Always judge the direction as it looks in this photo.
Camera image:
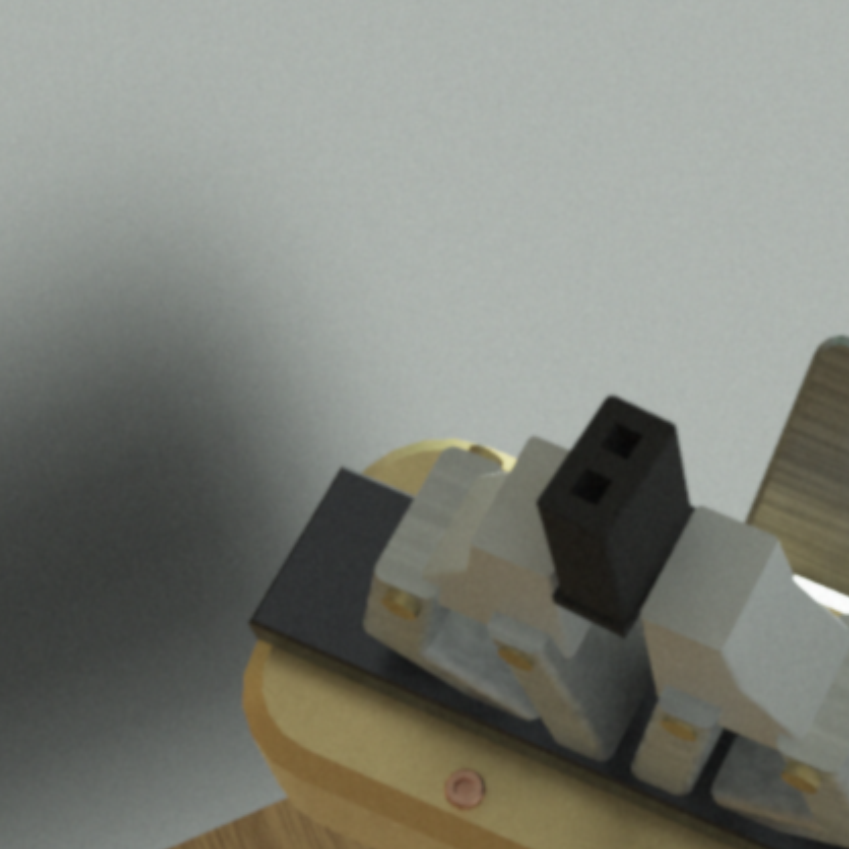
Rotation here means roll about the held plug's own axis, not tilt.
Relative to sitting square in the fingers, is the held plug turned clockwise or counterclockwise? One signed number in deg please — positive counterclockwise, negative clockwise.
-4
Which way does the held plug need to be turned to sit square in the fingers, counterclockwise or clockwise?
Counterclockwise
